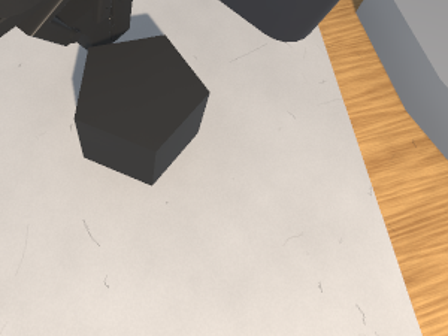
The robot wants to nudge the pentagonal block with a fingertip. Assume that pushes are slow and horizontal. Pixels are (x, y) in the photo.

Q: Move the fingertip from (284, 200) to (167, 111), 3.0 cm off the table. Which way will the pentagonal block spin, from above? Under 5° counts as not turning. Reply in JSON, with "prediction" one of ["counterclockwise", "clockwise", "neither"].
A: {"prediction": "neither"}

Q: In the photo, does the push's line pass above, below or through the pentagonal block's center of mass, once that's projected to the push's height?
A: Through it

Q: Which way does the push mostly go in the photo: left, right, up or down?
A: left
